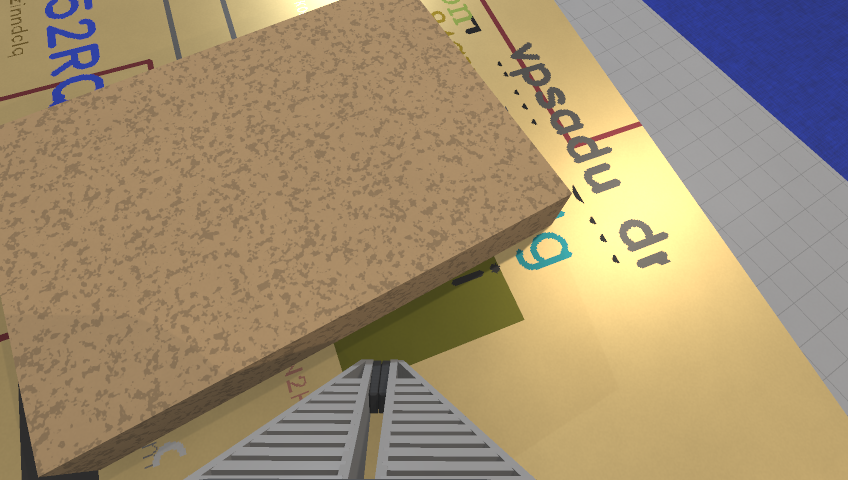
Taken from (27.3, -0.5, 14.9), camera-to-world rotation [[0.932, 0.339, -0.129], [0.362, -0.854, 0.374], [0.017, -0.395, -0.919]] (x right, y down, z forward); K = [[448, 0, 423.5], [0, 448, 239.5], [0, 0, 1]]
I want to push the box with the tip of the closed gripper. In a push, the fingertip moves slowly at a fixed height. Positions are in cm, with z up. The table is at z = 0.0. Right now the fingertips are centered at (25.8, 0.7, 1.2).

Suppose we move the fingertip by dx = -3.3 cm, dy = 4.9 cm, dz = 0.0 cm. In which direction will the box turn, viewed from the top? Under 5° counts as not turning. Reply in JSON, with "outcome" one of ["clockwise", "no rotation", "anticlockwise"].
{"outcome": "anticlockwise"}

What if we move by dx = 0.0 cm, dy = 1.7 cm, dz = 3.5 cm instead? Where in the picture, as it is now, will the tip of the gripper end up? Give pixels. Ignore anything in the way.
(400, 282)

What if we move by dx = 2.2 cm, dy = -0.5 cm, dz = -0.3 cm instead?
(446, 414)

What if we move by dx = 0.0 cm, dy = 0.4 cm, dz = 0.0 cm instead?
(387, 357)
